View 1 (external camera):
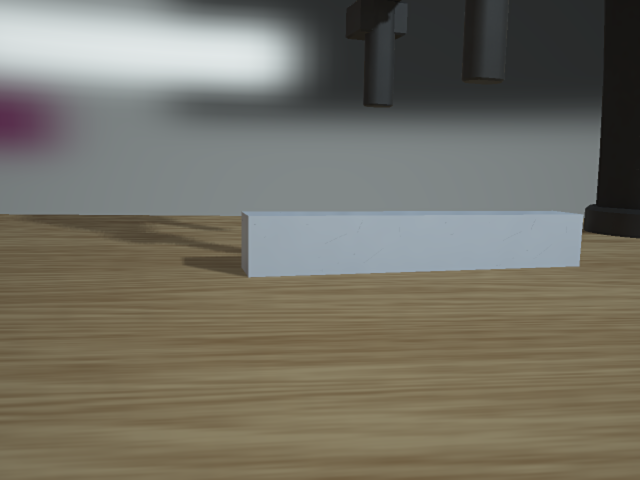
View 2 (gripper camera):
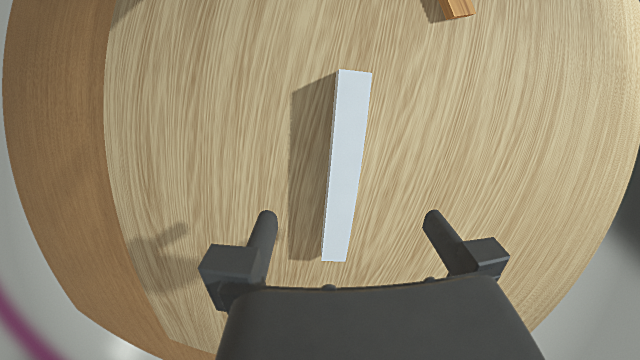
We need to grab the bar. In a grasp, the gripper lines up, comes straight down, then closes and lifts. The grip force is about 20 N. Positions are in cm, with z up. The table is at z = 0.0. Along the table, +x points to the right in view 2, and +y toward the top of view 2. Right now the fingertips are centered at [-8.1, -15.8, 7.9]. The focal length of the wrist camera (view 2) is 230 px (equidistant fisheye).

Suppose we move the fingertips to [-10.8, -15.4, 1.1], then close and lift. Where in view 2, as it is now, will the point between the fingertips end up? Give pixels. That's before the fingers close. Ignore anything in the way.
[310, 171]

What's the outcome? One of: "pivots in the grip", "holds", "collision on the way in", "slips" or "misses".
slips

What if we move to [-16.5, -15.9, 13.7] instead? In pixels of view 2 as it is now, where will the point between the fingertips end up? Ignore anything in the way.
[165, 293]

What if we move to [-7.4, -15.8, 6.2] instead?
[361, 207]
